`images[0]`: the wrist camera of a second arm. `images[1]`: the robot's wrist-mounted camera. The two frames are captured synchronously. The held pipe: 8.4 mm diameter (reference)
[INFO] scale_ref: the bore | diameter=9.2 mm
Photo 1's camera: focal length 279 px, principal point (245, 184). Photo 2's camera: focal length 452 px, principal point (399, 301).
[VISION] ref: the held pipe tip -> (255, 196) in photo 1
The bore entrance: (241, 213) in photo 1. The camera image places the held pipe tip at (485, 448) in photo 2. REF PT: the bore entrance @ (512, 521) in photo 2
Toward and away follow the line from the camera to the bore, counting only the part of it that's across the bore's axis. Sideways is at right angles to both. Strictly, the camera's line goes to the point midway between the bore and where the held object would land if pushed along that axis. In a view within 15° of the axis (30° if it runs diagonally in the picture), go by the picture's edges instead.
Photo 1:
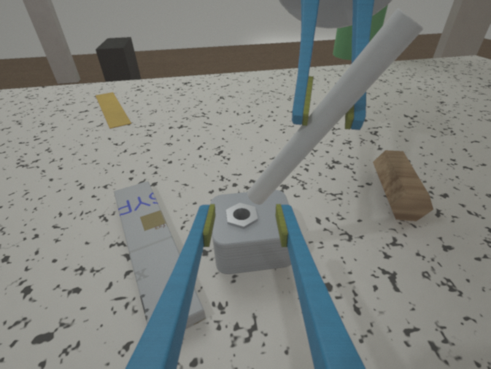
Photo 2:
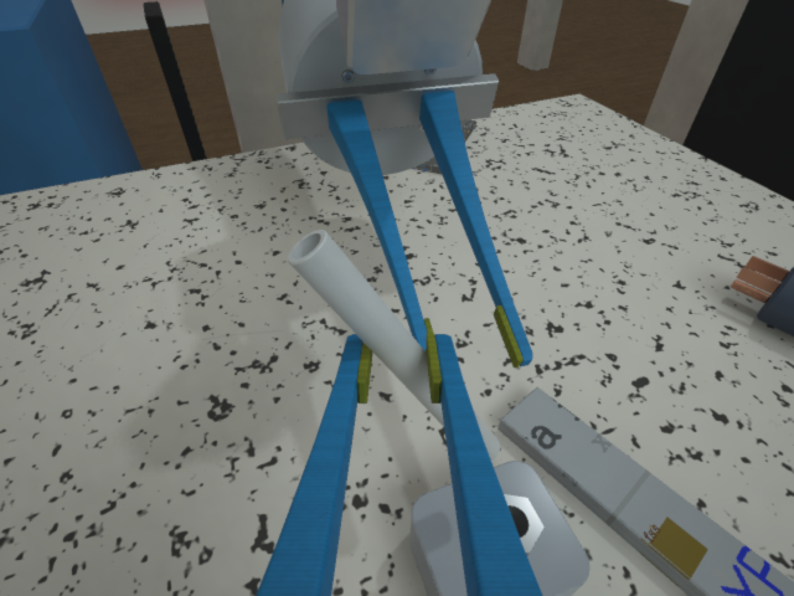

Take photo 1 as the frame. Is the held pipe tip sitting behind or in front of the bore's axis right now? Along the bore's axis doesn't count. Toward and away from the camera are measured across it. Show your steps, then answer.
Photo 1: tip at (255, 196), bore at (241, 213)
Photo 2: tip at (485, 448), bore at (512, 521)
Let g be the gap along the axis, d the offset away from photo 1's camera, and s the offset to the right in photo 1
s ≈ 6.8 mm
In photo 1 it looks 7.2 mm out along the axis: 0.73 g + 0.69 d - 0.02 s = 7.2
In photo 2 it looks 12.4 mm out along the axis: 0.4 g - 0.62 d - 0.67 s = 12.4
Solving: g = 22.3 mm, d = -13.0 mm
So: In front

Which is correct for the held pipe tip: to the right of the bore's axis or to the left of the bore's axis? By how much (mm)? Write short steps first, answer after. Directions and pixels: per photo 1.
Tip at (255, 196), bore at (241, 213)
Gap along the axis ≈ 22.3 mm
Pushed straight in, it lands at (255, 232)
Its miss has a component of 13.7 px to the right
Scale that way ≈ 2.01 px/mm
Offset = 13.7 / 2.01 = 6.8 mm
So: Right, 6.8 mm

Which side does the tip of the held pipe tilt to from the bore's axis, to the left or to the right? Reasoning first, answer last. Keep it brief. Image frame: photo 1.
Tip at (255, 196)
50 mm back along its center line: (335, 105)
If it were straight, that would be at (256, 76)
The difference has a component of 77.6 px to the right
At about 3.15 px/mm, that's 77.6 / 3.15 = 24.6 mm
Its upper end leans asin(24.6 / 50) = 29° that way, so its tip points to the left
So: Left

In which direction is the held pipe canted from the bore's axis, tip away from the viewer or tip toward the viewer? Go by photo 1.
Away
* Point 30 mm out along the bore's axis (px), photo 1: (239, 165)
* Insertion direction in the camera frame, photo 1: [0.02, 0.79, 0.61]
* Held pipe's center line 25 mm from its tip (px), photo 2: (444, 401)
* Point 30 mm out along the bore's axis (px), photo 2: (535, 474)
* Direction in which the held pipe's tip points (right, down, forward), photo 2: [0.51, 0.64, 0.58]
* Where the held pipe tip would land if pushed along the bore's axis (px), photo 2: (475, 484)

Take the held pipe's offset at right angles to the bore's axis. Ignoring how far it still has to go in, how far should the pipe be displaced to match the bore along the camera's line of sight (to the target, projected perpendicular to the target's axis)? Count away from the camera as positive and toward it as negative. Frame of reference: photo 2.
-5.3 mm

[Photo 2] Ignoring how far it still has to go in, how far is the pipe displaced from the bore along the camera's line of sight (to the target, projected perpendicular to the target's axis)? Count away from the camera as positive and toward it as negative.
+5.3 mm
